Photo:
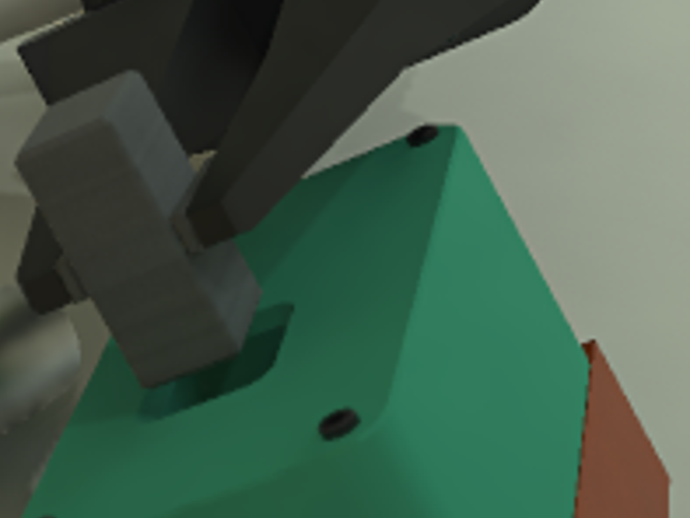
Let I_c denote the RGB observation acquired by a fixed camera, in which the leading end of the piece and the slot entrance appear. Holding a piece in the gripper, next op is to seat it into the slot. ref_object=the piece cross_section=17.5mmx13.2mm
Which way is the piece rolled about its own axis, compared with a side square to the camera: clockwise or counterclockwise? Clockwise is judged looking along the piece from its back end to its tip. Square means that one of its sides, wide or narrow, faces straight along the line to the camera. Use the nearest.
clockwise
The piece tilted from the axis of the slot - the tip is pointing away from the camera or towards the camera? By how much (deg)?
0°
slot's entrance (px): [215, 361]
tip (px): [206, 344]
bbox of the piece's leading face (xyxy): [151, 300, 259, 390]
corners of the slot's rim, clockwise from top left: [176, 348], [281, 308], [256, 376], [146, 417]
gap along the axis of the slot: 2 mm
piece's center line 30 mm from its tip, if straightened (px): [85, 131]
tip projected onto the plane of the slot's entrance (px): [215, 361]
